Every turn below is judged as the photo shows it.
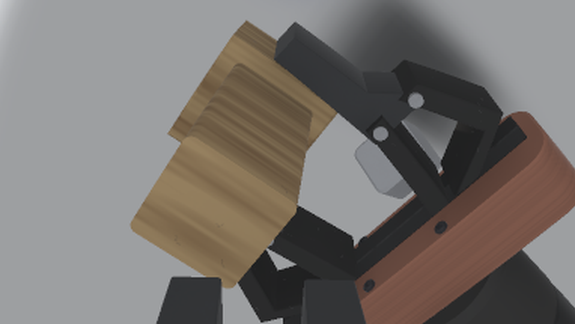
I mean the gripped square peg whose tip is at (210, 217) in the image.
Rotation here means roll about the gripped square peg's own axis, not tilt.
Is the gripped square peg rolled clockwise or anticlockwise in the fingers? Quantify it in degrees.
6 degrees anticlockwise

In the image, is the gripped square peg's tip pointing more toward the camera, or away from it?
toward
